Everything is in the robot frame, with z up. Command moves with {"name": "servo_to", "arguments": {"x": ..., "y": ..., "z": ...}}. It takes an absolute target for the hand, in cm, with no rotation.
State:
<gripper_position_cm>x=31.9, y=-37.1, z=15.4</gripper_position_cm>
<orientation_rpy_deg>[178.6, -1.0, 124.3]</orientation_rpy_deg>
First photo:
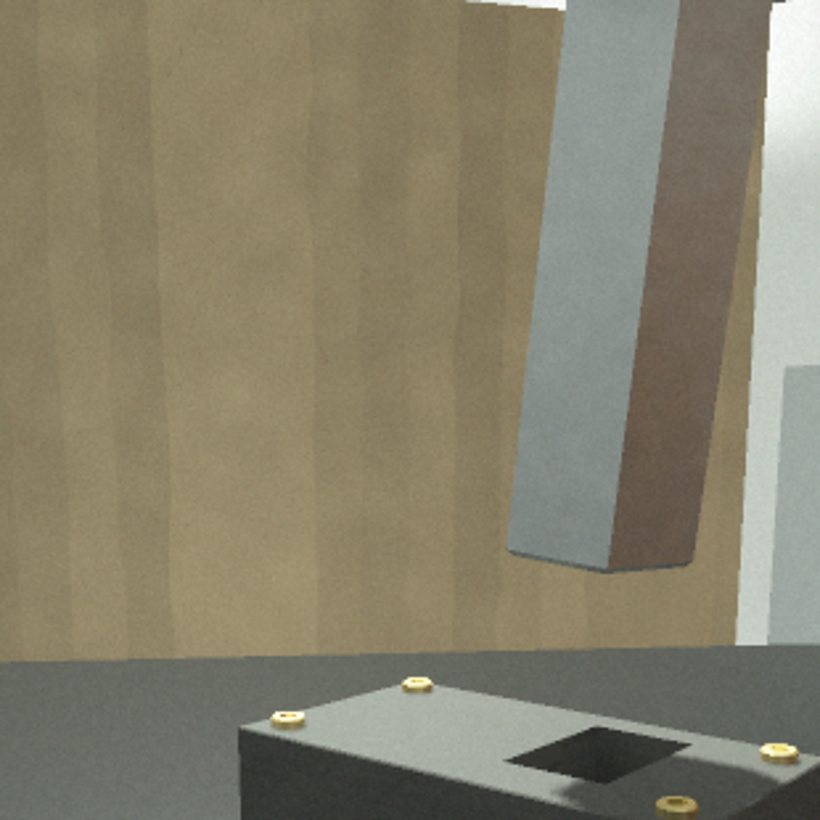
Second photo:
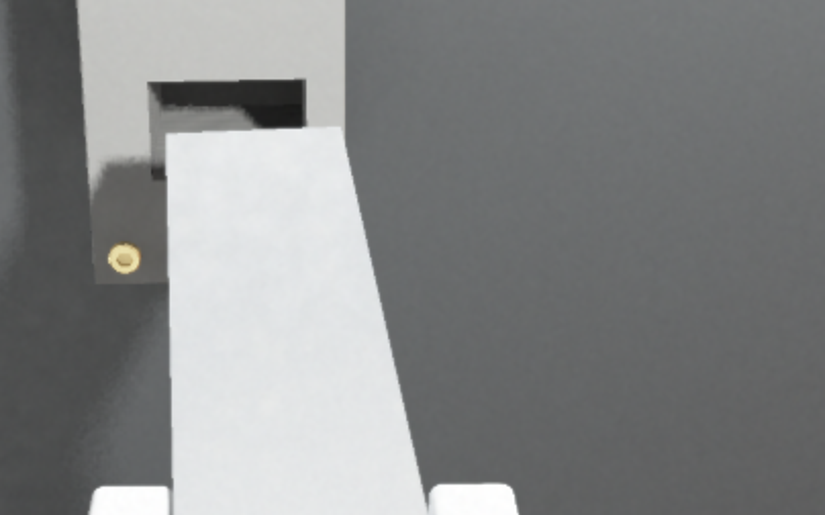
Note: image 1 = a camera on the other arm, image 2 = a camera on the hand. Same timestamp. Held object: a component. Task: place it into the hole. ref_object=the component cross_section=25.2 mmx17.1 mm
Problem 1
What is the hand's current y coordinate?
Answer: -37.1

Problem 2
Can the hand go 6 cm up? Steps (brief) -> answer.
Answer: Now at x=31.9, y=-37.1, z=15.4
Move by x=0.0, y=0.0, z=6.0
x: 31.9 + 0.0 = 31.9
y: -37.1 + 0.0 = -37.1
z: 15.4 + 6.0 = 21.4
=> {"name": "servo_to", "arguments": {"x": 31.9, "y": -37.1, "z": 21.4}}
